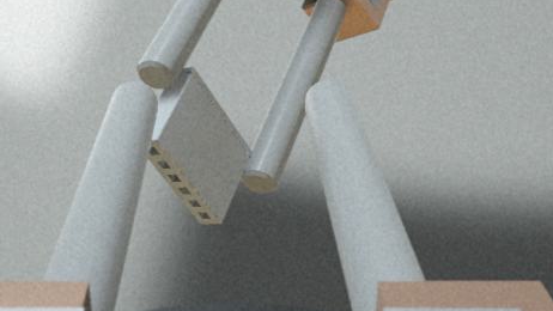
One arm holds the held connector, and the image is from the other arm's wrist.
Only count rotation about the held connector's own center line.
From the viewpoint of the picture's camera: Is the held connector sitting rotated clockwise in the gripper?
yes
